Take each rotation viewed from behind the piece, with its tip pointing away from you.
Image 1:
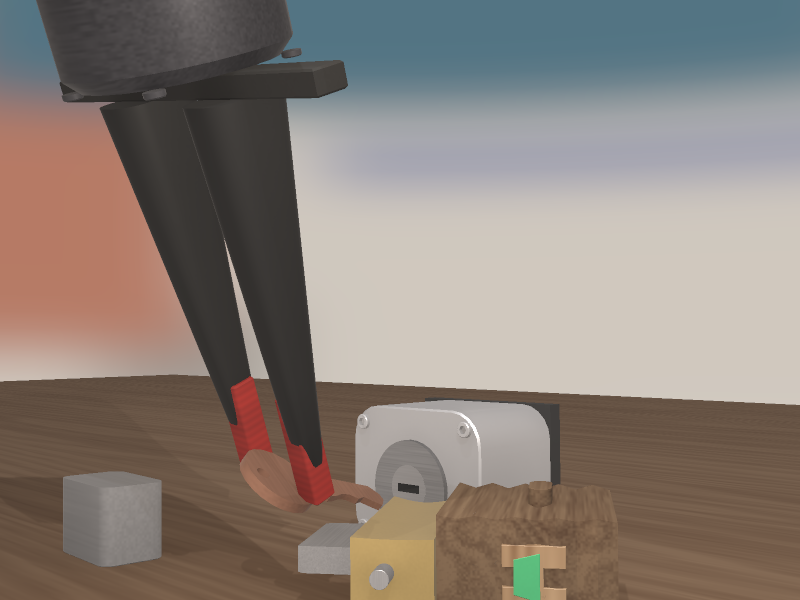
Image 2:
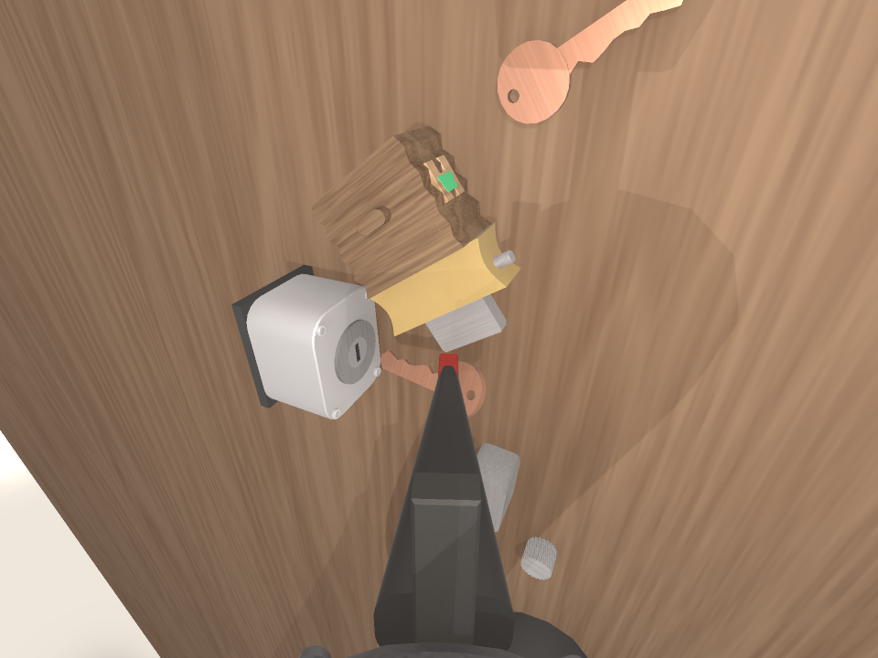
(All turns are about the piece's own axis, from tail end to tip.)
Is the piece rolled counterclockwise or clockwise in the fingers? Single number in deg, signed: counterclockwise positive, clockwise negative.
-27
